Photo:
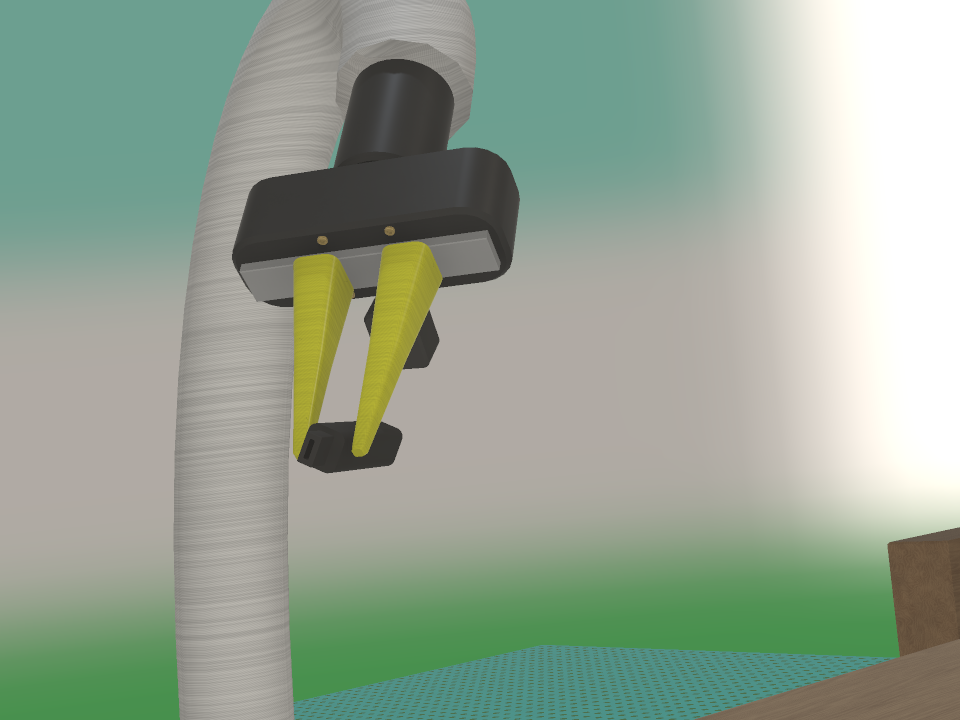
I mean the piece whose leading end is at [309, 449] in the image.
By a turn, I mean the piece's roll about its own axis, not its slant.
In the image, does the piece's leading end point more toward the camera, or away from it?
toward

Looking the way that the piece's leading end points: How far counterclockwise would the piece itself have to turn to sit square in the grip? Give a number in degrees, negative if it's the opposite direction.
-27

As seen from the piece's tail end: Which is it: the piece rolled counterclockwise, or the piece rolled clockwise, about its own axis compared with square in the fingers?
counterclockwise
